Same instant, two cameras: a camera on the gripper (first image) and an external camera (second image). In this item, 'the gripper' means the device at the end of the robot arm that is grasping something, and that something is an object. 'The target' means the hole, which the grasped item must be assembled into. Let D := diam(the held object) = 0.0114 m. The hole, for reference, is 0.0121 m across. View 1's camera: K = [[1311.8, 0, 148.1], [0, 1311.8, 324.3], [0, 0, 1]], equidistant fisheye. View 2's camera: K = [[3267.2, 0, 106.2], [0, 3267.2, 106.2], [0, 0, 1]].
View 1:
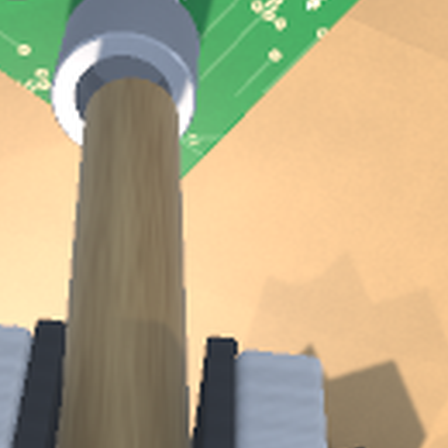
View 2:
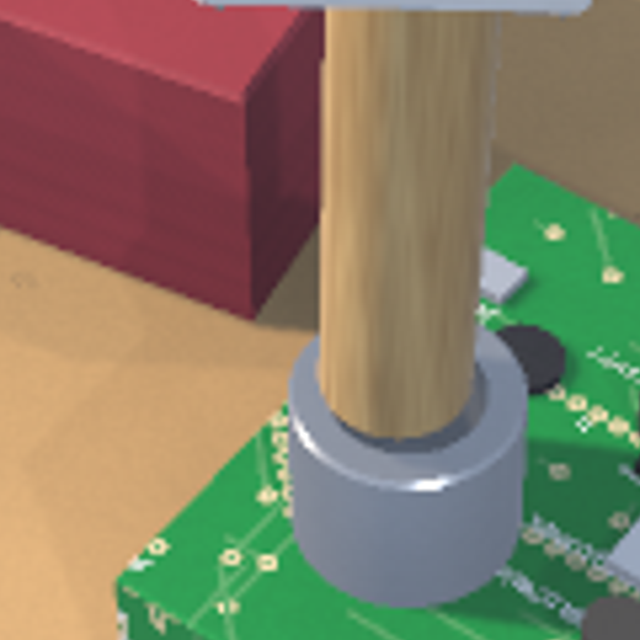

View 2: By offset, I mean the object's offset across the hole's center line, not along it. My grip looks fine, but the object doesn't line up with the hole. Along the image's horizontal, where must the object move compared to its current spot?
To the right of it.
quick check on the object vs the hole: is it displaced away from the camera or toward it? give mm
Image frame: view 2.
toward the camera, 1 mm
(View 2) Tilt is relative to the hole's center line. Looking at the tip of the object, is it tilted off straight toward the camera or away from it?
Away
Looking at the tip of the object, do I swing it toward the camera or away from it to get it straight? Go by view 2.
Toward
